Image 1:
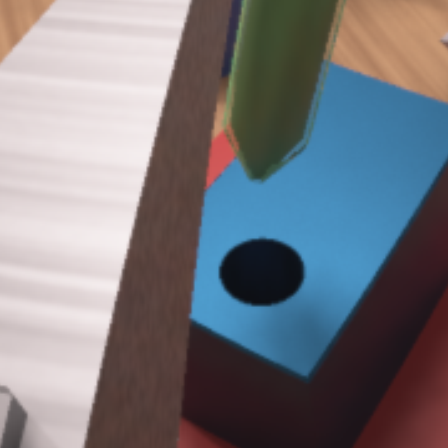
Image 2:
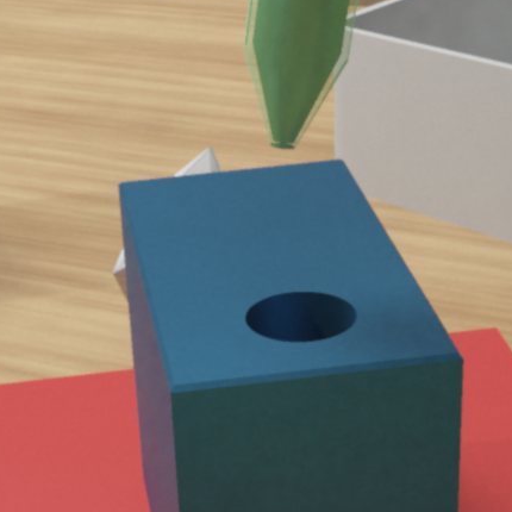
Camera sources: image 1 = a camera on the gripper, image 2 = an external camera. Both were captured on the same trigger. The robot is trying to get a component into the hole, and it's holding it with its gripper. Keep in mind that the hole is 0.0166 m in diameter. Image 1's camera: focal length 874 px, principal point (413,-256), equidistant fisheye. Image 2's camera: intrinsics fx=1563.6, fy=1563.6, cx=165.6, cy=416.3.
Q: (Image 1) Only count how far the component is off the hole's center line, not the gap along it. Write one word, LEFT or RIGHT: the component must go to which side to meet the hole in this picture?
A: LEFT
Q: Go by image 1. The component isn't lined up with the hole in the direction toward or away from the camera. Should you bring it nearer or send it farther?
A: Nearer
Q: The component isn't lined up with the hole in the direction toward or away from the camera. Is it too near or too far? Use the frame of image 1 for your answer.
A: Too far
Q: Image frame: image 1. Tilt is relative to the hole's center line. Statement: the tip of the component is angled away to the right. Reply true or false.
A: false
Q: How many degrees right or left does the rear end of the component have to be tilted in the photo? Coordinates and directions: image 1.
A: 12° left.
